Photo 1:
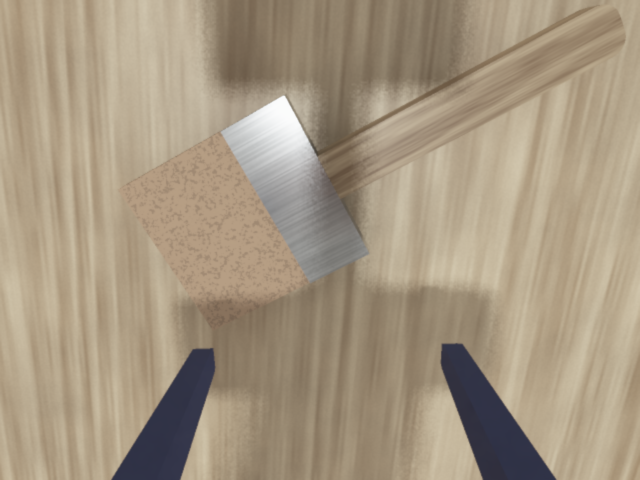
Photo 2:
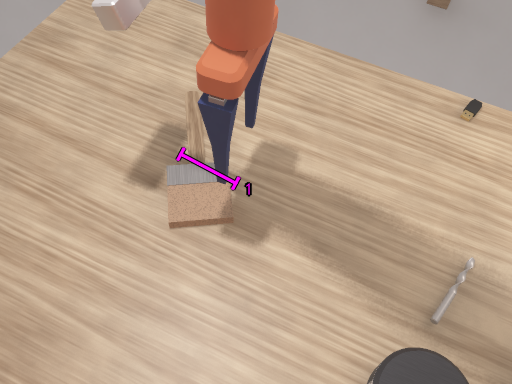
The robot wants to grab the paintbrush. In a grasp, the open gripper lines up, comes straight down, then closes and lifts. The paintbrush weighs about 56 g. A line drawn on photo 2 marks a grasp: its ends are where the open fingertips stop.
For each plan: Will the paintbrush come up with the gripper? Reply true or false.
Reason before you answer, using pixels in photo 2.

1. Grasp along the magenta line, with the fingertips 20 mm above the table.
Open fingertips: (180, 154) and (235, 183)
Way in: clear.
Between the pads: nothing. They close 7 mm short of it.
Answer: false
